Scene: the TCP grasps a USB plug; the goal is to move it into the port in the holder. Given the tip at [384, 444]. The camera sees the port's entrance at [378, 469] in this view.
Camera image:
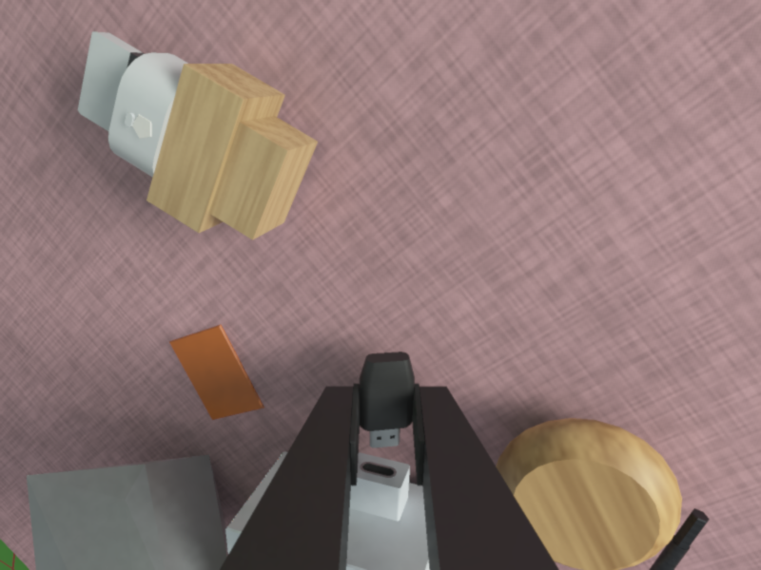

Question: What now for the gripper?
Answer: Twist the USB plug 28° clockwise, as seen from its rear end. Shift the USB plug 1.5 mm left and 3.2 mm closer to the camera. Then push it straight in.
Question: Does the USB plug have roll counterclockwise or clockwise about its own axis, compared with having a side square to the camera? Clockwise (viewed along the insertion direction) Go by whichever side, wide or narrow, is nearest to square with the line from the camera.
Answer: counterclockwise
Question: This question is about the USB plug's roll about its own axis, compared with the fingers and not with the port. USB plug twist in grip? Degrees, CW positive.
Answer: -10°
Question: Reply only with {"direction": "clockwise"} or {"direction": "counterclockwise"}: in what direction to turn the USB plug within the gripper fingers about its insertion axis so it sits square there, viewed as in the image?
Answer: {"direction": "clockwise"}
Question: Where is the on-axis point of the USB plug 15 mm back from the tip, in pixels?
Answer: [386, 398]
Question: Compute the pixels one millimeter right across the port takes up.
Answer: 3.7
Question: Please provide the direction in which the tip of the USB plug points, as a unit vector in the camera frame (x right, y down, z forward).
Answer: [-0.03, 0.92, 0.38]
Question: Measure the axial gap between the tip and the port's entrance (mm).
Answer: 5.8
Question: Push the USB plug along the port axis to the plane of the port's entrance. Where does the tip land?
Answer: [383, 461]
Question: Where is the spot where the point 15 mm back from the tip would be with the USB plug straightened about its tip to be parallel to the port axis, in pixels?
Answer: [386, 398]
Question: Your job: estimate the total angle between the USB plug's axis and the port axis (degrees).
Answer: 0
